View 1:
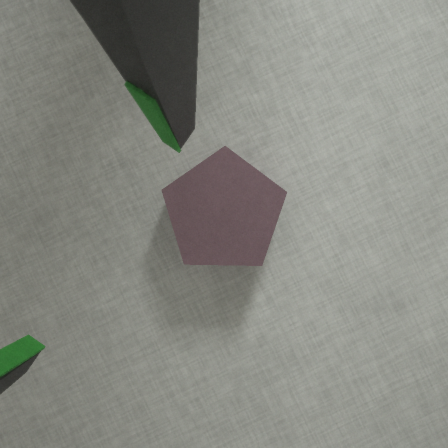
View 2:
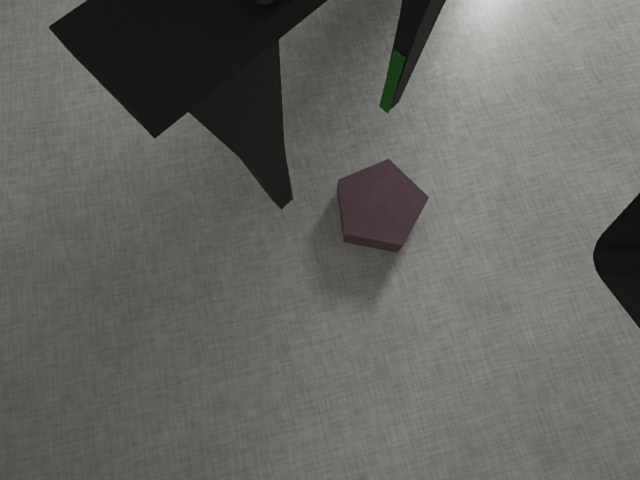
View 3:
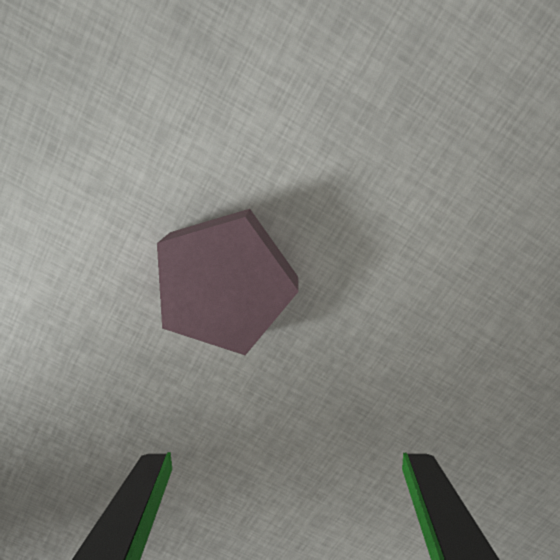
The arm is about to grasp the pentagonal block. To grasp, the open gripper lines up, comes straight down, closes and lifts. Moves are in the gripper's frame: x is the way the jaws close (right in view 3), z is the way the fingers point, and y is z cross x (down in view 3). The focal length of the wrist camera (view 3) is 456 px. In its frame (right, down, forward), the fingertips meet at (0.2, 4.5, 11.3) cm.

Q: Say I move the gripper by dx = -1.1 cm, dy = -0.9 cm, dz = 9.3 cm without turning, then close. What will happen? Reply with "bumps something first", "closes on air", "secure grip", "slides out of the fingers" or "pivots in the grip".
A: bumps something first

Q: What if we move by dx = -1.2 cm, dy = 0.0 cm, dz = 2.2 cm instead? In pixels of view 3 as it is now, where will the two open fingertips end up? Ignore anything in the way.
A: (149, 408) and (342, 407)

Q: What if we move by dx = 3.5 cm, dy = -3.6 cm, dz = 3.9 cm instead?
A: (307, 275) and (498, 272)

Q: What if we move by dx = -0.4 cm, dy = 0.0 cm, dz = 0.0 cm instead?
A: (154, 460) and (383, 460)

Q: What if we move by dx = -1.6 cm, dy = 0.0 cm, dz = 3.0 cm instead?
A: (145, 394) and (328, 393)
